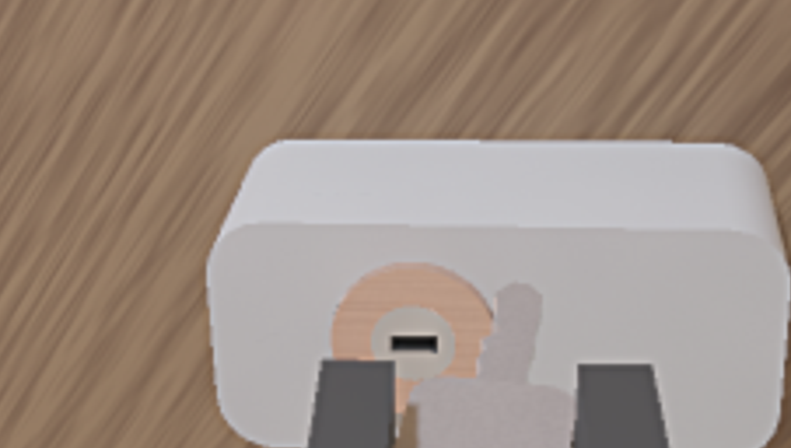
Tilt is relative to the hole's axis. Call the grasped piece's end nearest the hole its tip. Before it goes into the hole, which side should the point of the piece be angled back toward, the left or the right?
It should be angled back toward the left.
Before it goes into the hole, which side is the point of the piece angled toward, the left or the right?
It's angled toward the right.
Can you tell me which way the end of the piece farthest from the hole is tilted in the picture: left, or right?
Left
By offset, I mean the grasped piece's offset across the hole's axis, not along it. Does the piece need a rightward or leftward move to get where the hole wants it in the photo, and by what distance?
Leftward, 14 mm
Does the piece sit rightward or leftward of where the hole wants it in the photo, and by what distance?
Rightward, 14 mm
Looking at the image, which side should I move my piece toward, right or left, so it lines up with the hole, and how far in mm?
Left, 14 mm
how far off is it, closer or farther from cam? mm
closer, 17 mm
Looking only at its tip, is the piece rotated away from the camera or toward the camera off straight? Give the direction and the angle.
Toward the camera, 5°
